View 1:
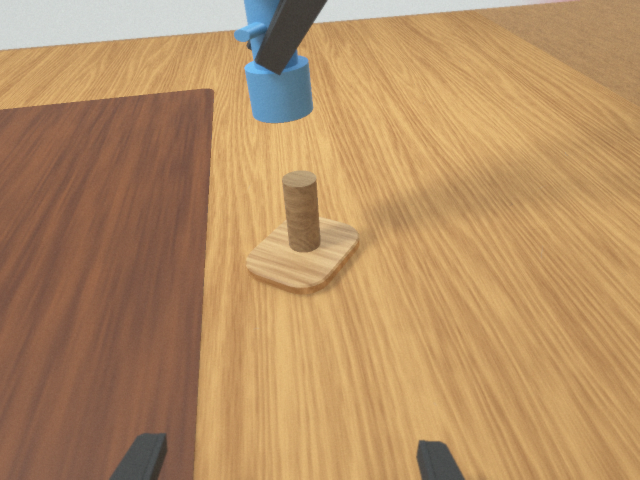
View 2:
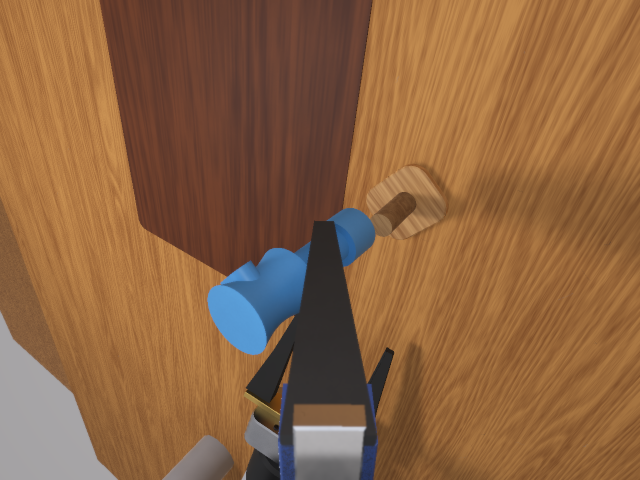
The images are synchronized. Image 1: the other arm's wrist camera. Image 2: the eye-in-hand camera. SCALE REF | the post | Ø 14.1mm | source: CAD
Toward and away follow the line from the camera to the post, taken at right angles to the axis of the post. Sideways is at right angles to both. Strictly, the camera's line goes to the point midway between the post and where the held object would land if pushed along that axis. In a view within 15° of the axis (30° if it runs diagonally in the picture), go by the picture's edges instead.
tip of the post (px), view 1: x=299, y=178
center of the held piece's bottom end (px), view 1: x=283, y=111
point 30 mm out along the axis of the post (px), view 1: x=292, y=107
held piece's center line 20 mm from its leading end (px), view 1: x=275, y=59
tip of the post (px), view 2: x=380, y=225
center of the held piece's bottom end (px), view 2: x=355, y=229
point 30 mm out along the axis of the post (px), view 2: x=353, y=250
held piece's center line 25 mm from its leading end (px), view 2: x=327, y=250
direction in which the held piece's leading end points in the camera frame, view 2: [0.59, -0.42, 0.69]
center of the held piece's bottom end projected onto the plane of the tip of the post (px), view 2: x=378, y=209
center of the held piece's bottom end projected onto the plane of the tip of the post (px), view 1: x=288, y=168
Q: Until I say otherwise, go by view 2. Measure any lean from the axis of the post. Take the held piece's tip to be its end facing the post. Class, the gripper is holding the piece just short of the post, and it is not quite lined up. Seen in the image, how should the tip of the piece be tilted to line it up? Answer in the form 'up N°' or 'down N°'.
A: up 2°
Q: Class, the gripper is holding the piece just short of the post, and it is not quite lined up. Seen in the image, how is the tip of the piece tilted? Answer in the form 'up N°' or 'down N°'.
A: down 2°
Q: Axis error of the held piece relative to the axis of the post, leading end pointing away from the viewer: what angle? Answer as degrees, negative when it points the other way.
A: 0
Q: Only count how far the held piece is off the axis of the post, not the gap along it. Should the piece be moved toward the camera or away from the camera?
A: away from the camera
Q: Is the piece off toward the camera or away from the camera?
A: toward the camera
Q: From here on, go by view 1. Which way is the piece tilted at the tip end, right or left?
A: Right
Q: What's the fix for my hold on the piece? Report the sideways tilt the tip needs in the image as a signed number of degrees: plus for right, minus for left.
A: -2°
